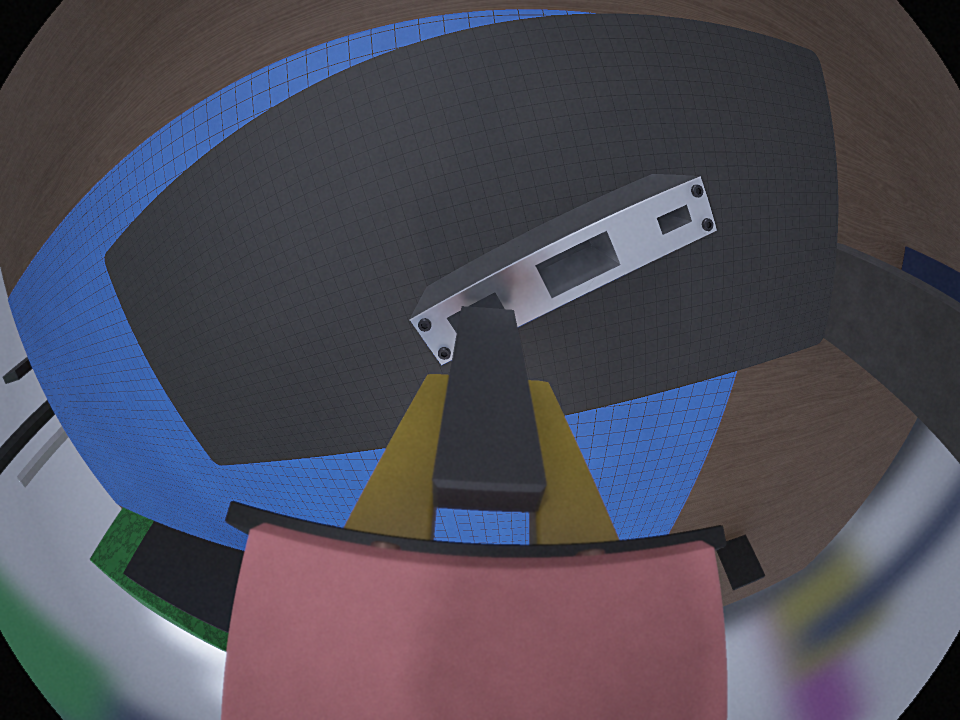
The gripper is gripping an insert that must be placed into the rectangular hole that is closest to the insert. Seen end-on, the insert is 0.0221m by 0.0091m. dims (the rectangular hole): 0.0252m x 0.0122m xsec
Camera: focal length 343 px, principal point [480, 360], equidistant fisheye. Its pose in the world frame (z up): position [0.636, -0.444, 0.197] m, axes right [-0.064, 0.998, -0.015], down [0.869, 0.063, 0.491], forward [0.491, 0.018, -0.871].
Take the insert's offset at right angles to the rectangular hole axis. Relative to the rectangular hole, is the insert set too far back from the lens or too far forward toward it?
Too far forward toward the lens, 2.9 mm.

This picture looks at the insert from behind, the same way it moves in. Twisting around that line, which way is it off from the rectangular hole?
Clockwise.

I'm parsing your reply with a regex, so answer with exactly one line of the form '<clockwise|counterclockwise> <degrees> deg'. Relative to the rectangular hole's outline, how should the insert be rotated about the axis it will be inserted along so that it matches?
counterclockwise 33.6 deg

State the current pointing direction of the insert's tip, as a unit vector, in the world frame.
[0.00, 0.00, -1.00]

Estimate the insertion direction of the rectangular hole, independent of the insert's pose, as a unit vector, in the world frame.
[0.00, 0.00, -1.00]

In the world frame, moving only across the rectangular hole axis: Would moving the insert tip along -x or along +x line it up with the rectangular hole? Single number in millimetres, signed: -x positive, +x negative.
-3.1
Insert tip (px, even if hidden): [486, 316]
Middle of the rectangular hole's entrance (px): [477, 316]
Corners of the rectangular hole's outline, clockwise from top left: [446, 318], [495, 292], [508, 314], [460, 339]
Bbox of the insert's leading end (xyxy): [463, 307, 510, 326]
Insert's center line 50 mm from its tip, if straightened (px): [487, 380]
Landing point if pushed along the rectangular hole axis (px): [486, 310]
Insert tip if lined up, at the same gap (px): [476, 322]
